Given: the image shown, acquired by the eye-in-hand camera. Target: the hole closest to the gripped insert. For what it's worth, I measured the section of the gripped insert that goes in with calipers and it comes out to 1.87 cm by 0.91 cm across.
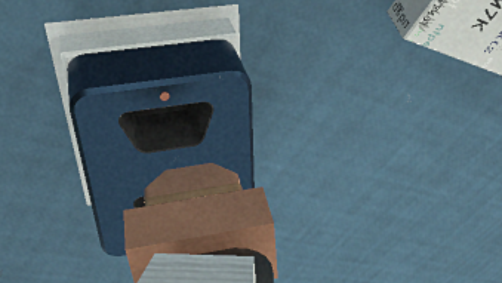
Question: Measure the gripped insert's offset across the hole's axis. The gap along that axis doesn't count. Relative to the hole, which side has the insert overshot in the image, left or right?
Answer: Right

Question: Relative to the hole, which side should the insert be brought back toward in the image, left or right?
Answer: Left

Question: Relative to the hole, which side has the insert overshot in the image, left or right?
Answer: Right

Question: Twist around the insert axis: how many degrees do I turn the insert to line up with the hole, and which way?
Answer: 3°, clockwise

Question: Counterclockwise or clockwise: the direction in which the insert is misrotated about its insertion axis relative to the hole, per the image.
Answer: counterclockwise

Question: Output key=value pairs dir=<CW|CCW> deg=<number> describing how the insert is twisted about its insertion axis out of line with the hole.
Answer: dir=CCW deg=3

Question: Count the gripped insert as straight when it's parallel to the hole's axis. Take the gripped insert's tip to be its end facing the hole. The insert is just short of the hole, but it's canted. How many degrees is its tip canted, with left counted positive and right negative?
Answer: -4°
